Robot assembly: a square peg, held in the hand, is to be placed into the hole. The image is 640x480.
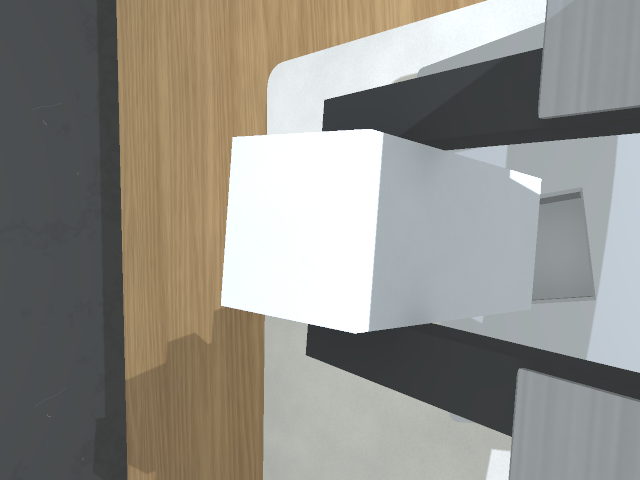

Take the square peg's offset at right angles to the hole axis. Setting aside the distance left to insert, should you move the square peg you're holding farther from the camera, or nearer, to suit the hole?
Farther
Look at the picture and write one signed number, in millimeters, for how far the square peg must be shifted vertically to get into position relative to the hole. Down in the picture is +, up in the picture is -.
+1.9 mm
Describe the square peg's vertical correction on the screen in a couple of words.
Move it down
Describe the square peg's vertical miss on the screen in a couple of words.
Too far up
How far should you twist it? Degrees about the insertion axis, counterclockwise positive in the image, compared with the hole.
+11
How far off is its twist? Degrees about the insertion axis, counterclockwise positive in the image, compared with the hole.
-11
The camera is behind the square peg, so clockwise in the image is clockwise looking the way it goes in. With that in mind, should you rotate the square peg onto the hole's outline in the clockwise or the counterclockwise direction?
Rotate it in the counterclockwise direction.
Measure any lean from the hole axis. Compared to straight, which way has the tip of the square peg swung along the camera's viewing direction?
Away from the camera
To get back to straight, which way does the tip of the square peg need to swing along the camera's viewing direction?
Toward the camera
